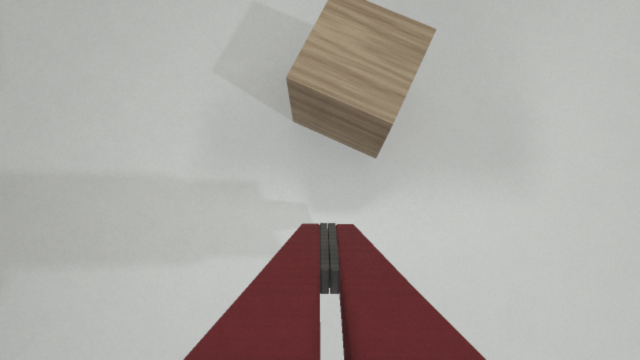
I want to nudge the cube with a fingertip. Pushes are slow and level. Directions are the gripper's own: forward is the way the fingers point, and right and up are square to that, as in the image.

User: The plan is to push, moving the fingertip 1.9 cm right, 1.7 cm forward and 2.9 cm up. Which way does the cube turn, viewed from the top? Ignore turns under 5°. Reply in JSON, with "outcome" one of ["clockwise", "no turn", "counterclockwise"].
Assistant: {"outcome": "counterclockwise"}

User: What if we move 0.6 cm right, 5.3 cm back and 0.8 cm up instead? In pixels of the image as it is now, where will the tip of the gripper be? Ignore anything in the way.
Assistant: (369, 311)

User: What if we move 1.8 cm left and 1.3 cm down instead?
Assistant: (270, 269)

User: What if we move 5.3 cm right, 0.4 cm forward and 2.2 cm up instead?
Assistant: (501, 162)
